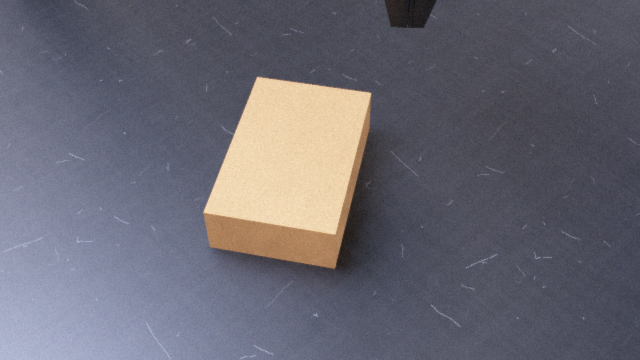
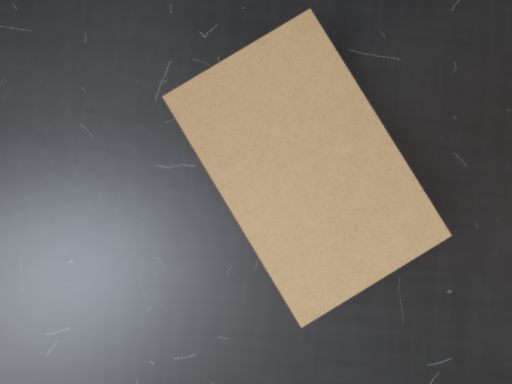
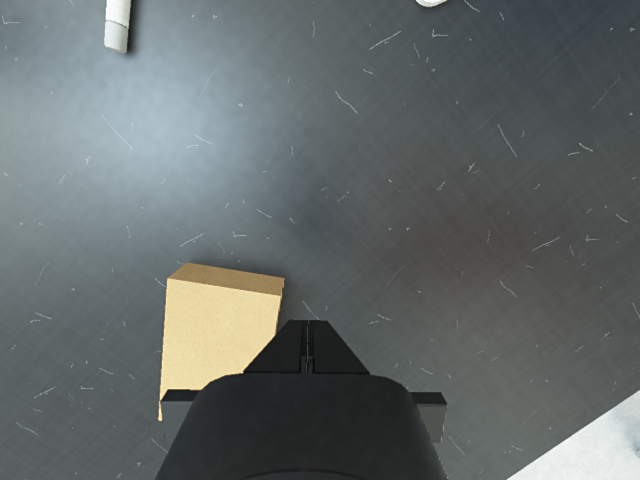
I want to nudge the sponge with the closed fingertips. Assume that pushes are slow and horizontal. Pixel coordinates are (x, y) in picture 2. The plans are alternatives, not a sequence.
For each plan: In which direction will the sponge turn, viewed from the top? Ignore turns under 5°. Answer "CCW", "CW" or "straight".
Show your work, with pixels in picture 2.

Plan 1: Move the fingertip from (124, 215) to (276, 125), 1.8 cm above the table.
Center of mass: (301, 169)
Looking along the push, its line passes 2.2 cm left of the center of mass.
Pushing on the left turns it clockwise.
Answer: CW

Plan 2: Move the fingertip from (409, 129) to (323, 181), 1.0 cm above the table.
Center of mass: (301, 169)
Looking along the push, its line passes 1.0 cm left of the center of mass.
Pushing on the left turns it clockwise.
Answer: CW

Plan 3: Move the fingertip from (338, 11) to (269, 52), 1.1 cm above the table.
Center of mass: (301, 169)
Looking along the push, its line passes 5.2 cm right of the center of mass.
Pushing on the right turns it counterclockwise.
Answer: CCW
